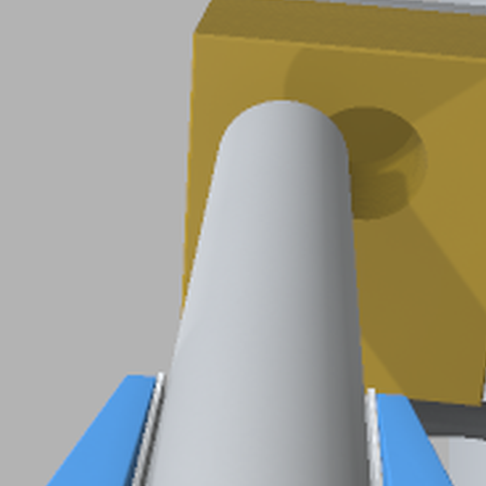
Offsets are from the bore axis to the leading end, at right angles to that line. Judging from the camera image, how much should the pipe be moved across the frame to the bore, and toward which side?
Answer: 16.1 mm toward the right

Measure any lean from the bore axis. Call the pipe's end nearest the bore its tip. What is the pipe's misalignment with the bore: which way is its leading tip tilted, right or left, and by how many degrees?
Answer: Left, 2 degrees

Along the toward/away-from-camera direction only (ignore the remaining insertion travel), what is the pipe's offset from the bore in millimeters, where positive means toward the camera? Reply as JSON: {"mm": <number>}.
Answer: {"mm": 5.3}

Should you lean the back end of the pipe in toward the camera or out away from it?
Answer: toward

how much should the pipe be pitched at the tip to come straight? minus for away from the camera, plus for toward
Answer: -3°

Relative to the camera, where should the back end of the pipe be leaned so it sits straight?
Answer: Toward the camera
